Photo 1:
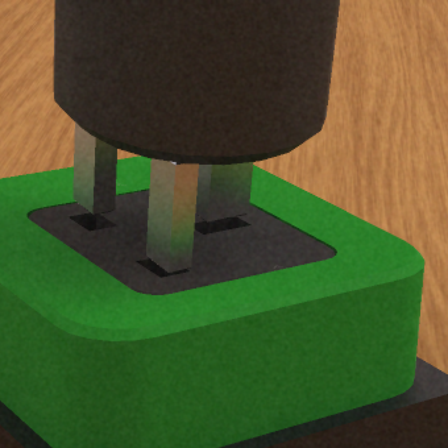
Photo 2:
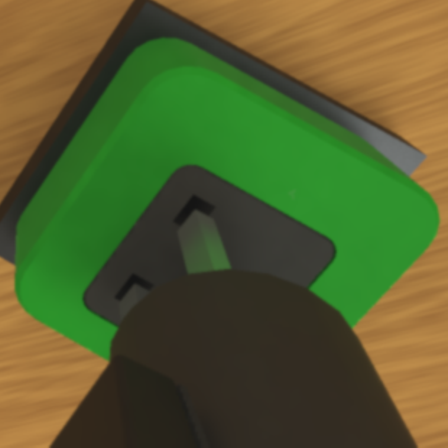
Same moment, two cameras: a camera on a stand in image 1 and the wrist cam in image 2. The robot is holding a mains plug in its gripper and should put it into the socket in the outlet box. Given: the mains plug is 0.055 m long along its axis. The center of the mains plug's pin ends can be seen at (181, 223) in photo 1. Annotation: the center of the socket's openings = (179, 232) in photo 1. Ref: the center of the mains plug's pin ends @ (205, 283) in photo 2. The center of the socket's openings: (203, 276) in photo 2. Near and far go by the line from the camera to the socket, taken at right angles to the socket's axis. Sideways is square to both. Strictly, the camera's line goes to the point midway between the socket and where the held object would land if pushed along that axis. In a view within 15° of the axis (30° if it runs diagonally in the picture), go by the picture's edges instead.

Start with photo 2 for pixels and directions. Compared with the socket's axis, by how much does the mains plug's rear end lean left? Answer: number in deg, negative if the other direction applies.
5
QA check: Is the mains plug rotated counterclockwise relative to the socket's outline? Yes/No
Yes
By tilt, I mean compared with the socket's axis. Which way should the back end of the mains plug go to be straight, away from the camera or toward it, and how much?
Toward the camera, 3 degrees.
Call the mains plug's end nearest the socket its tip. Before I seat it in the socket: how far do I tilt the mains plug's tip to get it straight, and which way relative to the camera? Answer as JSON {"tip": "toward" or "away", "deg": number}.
{"tip": "away", "deg": 3}
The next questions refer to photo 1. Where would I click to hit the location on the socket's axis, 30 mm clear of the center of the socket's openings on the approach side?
(181, 43)
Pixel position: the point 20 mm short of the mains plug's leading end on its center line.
(189, 103)
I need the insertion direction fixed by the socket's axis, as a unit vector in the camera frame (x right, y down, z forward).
[-0.04, 0.89, 0.45]
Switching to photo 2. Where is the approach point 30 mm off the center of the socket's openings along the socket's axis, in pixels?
(253, 396)
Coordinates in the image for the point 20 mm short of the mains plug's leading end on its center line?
(229, 366)
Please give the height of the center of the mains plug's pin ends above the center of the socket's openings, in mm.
1.6
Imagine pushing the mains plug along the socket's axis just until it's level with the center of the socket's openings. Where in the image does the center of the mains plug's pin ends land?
(203, 278)
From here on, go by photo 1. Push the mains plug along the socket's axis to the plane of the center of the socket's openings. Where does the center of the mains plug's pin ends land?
(181, 233)
